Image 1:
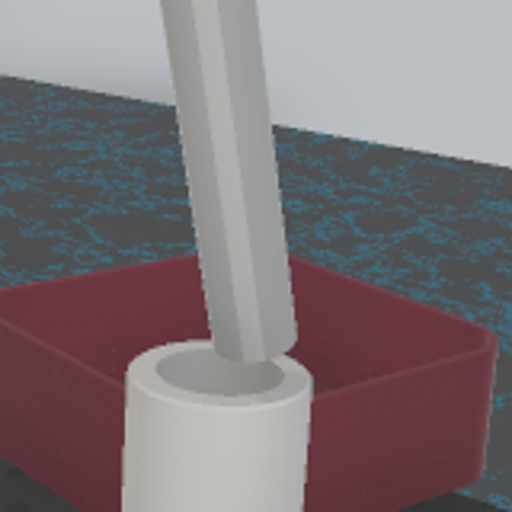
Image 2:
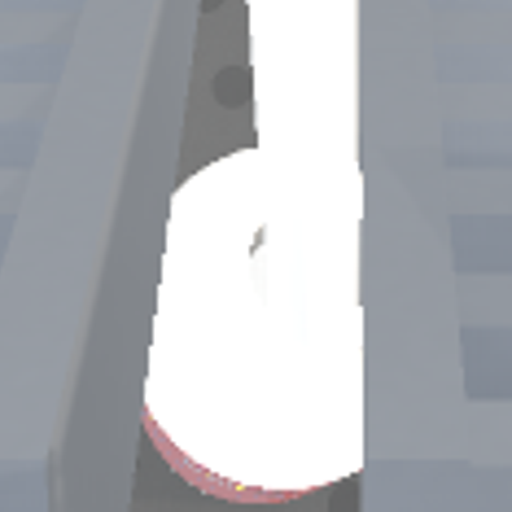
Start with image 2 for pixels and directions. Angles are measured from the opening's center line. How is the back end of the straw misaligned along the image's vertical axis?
Tilted up

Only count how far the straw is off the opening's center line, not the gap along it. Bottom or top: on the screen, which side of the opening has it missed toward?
bottom

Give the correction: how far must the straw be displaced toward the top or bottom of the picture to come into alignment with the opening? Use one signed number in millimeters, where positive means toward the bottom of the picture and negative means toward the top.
-4.4 mm

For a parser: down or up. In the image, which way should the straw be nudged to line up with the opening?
up

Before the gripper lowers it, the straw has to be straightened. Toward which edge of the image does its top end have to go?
Right
